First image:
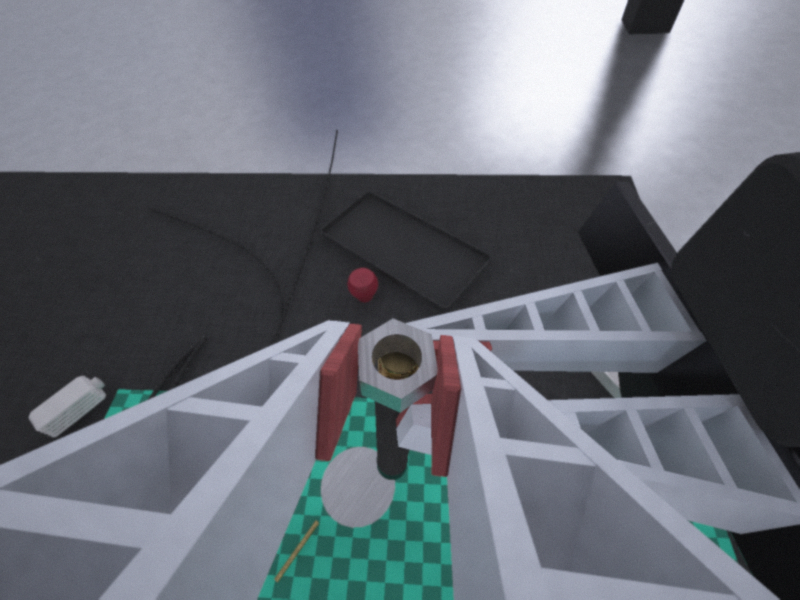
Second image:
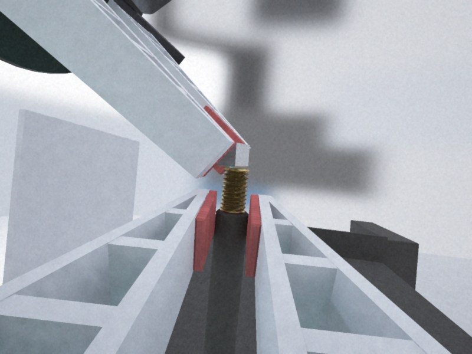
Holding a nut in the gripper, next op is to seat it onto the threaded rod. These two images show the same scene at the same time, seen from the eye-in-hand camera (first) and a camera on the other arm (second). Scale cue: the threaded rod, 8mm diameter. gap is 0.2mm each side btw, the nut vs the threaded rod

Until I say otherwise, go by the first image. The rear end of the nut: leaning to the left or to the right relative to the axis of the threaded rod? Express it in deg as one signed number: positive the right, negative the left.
0
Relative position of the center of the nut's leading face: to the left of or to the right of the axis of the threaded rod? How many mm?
0 mm
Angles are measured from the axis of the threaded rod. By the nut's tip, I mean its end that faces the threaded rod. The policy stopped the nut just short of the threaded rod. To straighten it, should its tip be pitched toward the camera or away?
Its tip should be pitched toward the camera.
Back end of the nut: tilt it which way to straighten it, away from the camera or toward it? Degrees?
Away from the camera, 2°
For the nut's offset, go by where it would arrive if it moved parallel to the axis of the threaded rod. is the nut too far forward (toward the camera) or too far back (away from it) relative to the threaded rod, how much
too far forward, 4 mm
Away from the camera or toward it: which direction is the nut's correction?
Away from the camera.
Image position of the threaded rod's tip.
[399, 354]
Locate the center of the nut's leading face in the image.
[396, 373]
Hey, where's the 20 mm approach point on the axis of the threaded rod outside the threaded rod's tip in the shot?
[403, 289]
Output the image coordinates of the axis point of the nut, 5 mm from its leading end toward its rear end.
[396, 360]
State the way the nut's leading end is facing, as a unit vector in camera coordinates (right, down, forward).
[-0.02, 0.56, 0.83]
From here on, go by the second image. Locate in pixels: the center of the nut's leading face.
[224, 165]
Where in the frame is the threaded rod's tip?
[236, 168]
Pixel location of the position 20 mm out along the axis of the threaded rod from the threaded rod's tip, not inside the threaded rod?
[242, 101]
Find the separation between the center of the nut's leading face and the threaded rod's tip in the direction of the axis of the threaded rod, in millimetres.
0
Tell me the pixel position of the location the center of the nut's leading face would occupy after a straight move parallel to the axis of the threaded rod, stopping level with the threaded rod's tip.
[223, 167]
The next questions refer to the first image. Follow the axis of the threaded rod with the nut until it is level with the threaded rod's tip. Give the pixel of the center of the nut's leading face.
[396, 374]
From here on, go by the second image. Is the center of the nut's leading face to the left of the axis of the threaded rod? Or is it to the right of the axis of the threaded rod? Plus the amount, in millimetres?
4 mm left
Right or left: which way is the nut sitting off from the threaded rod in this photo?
left
